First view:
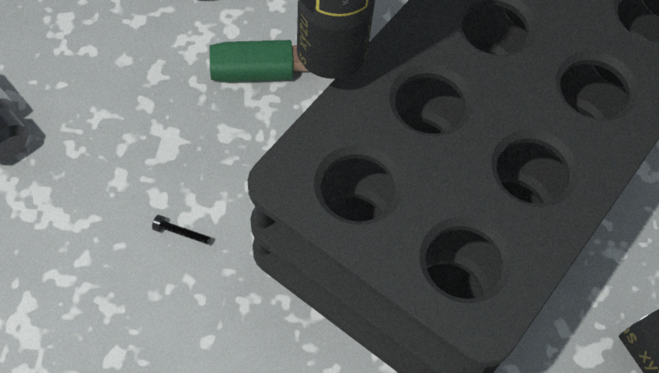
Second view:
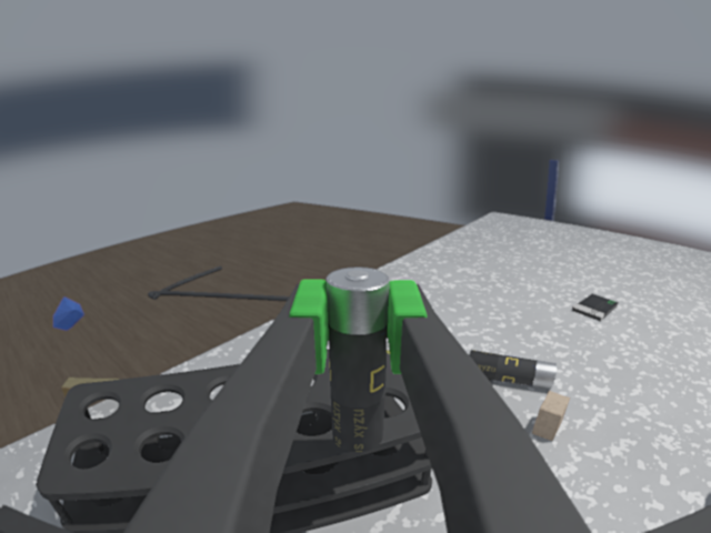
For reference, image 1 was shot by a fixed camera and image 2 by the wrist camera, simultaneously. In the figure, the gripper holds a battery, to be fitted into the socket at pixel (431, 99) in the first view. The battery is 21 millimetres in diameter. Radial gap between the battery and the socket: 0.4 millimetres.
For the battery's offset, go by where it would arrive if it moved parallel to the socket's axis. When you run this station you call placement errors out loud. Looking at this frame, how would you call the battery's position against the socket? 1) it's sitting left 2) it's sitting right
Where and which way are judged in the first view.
1

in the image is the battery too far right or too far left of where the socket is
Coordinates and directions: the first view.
too far left

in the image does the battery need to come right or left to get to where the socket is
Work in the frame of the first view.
right

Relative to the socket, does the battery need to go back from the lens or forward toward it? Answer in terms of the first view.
Forward toward the lens, 3.6 mm.

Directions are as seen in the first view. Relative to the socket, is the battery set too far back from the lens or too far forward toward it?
Too far back from the lens, 3.6 mm.
